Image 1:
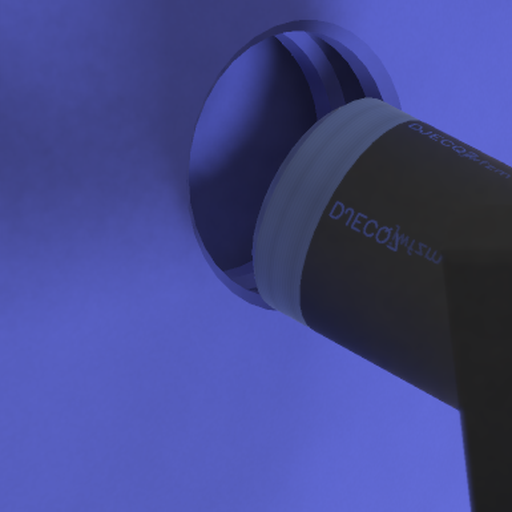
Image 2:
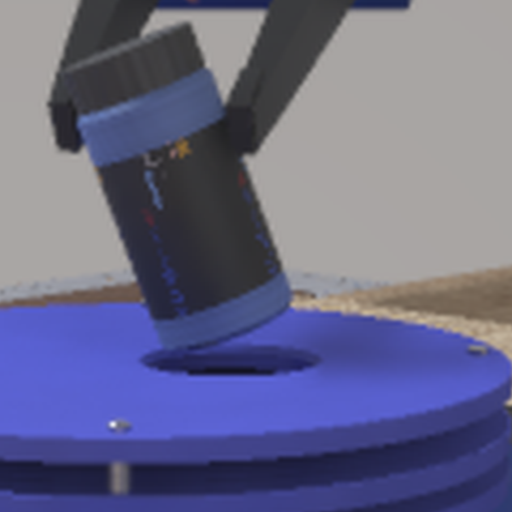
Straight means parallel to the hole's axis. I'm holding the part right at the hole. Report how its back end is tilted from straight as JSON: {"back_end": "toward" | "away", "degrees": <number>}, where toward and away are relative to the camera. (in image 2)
{"back_end": "toward", "degrees": 1.9}
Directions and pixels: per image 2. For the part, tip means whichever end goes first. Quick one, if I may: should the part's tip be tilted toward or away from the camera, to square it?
Toward
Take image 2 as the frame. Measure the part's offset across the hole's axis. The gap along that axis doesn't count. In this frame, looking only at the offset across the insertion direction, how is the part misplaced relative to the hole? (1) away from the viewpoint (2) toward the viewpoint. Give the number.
1
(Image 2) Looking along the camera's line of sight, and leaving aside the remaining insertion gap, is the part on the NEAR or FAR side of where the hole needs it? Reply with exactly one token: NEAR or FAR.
FAR
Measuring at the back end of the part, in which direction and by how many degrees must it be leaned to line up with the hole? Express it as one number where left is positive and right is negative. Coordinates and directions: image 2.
-20.4°
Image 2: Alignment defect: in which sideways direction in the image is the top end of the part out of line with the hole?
Left
